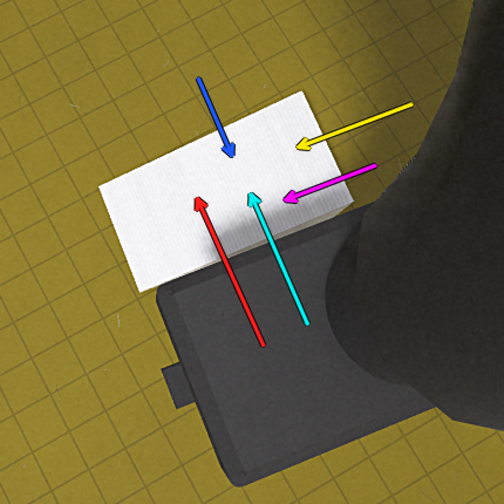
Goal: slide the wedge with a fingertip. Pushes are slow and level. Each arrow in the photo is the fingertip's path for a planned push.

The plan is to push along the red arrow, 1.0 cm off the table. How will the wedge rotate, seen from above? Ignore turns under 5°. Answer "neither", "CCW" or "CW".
CW
